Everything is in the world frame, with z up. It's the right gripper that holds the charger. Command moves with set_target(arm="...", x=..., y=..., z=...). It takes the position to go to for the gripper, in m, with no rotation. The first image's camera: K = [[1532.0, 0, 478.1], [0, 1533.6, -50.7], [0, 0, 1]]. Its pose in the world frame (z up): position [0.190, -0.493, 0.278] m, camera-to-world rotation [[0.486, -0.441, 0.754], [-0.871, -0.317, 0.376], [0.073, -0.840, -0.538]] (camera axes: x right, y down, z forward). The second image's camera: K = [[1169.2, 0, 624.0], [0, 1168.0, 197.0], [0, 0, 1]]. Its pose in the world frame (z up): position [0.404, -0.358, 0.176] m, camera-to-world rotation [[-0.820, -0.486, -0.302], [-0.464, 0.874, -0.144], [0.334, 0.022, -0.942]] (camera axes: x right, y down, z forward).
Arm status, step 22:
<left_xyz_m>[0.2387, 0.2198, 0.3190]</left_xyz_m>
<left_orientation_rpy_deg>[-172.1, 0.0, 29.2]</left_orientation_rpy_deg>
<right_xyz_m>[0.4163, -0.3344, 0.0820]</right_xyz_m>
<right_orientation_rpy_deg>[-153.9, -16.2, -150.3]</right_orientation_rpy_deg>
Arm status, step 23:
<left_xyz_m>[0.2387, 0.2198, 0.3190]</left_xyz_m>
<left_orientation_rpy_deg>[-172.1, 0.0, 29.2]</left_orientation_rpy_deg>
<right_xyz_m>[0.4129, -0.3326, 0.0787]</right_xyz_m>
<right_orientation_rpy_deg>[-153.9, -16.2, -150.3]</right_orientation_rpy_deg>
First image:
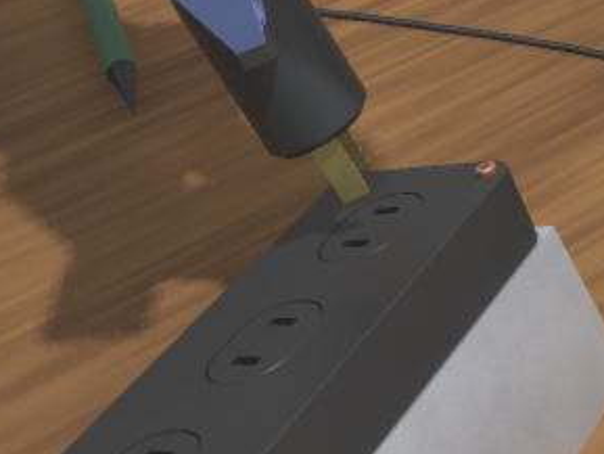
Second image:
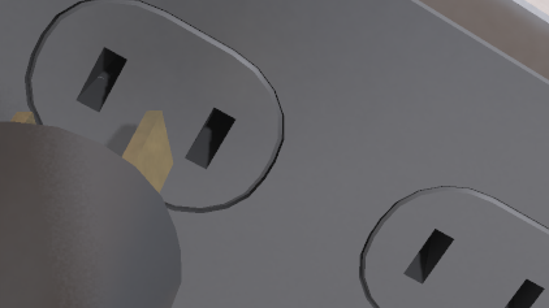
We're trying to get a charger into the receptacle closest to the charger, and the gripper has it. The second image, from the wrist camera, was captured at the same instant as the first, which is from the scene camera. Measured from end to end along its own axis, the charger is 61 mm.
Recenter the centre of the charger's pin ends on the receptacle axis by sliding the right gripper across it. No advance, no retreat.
set_target(arm="right", x=0.4098, y=-0.3334, z=0.0792)
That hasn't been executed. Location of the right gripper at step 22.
[0.4163, -0.3344, 0.0820]
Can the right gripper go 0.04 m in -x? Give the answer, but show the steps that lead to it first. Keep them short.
Now at [0.4129, -0.3326, 0.0787]
Move by [-0.0400, 0.0000, 0.0000]
x: 0.4129 - 0.0400 = 0.3729
y: -0.3326 + 0.0000 = -0.3326
z: 0.0787 + 0.0000 = 0.0787
Final answer: set_target(arm="right", x=0.3729, y=-0.3326, z=0.0787)
